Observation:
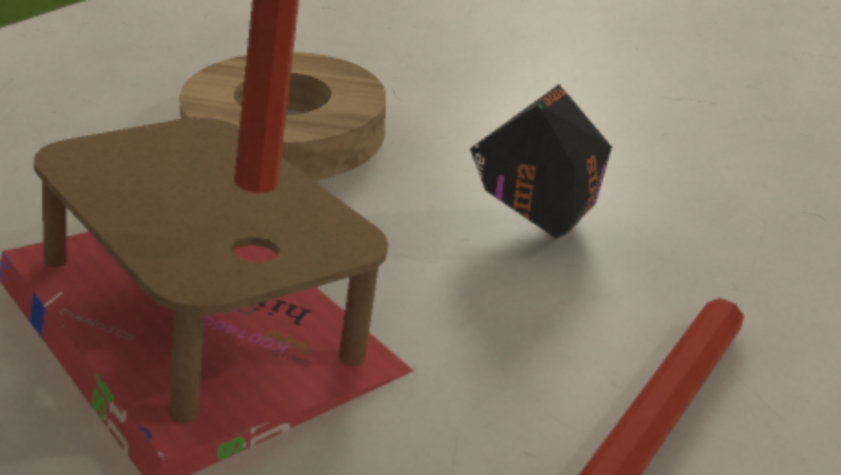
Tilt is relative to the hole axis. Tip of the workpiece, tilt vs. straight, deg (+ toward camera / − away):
7°
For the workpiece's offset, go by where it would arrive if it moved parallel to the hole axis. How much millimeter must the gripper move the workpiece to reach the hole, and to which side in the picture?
0.9 mm to the right
